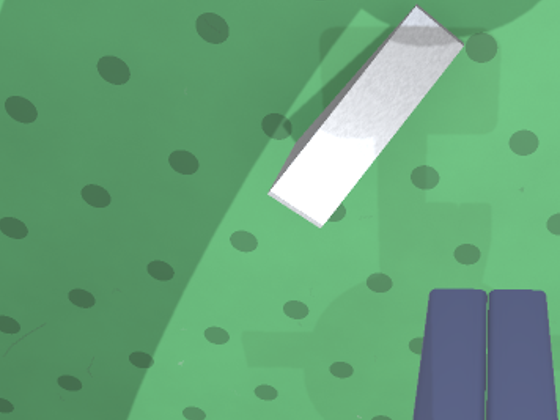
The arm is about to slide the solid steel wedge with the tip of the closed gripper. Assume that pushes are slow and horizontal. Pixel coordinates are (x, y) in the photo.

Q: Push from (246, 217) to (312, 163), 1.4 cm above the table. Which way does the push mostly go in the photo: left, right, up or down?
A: right

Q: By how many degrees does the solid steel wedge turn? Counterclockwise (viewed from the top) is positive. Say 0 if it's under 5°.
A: 0
